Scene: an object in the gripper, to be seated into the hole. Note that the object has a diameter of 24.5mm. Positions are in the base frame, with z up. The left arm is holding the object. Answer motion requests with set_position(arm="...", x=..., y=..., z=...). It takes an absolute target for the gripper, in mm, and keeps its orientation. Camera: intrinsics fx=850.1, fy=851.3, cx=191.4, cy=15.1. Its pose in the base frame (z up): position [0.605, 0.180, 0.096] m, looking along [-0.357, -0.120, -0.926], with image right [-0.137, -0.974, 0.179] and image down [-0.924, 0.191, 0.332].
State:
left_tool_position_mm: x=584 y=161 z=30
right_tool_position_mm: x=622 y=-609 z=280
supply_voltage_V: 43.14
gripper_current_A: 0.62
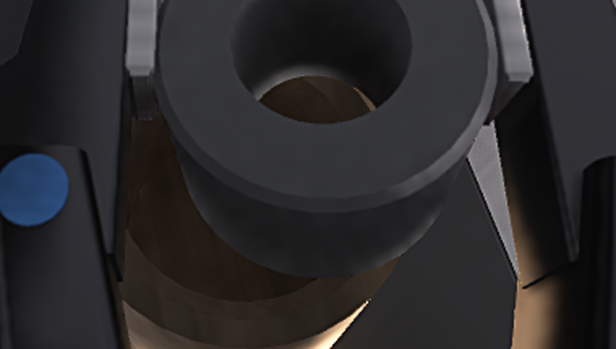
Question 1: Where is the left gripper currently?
x=584 y=161 z=30
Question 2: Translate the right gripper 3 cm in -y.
set_position(arm="right", x=622, y=-639, z=280)
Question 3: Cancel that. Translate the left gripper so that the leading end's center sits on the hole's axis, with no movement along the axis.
set_position(arm="left", x=585, y=167, z=29)
